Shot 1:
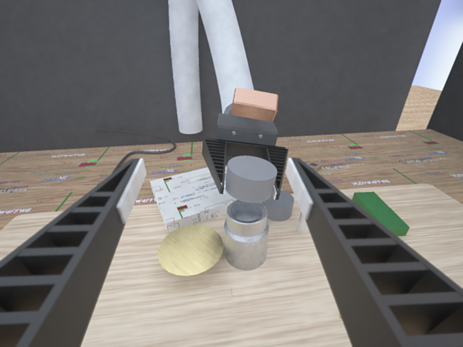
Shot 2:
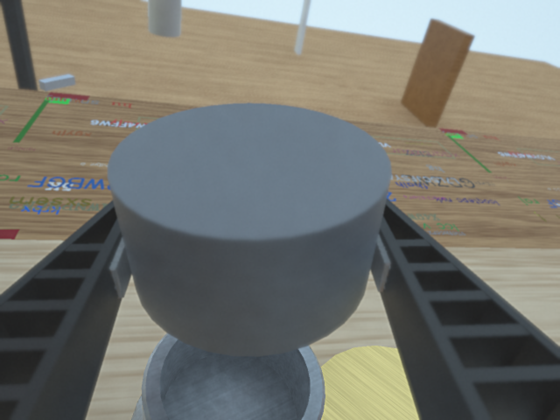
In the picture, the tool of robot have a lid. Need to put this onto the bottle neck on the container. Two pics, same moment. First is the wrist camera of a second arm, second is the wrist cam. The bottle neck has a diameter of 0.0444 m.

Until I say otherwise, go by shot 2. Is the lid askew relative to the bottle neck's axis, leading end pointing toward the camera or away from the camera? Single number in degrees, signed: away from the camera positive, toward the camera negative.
1
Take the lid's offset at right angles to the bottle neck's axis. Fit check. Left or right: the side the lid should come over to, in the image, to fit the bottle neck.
Right
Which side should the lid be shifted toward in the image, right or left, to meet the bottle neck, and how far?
Right, 1 mm
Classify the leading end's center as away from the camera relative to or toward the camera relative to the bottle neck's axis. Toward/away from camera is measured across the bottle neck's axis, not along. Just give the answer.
away
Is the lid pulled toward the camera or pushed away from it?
pushed
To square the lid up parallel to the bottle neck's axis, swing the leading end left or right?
left
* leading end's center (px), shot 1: (248, 188)
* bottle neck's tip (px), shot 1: (246, 210)
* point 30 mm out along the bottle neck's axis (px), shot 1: (247, 187)
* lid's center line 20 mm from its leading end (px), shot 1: (251, 171)
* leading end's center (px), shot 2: (253, 258)
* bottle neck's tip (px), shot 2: (237, 375)
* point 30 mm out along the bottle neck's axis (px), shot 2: (253, 290)
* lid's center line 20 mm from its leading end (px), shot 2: (252, 175)
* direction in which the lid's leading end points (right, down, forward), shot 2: [-0.03, 0.81, 0.58]
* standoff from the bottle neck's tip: 33 mm
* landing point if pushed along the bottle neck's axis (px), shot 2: (236, 351)
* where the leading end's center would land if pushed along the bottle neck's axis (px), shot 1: (247, 213)
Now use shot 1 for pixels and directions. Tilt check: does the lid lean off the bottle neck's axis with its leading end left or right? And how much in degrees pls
left, 8 degrees
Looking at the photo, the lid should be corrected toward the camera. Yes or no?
No
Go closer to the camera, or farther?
Farther.
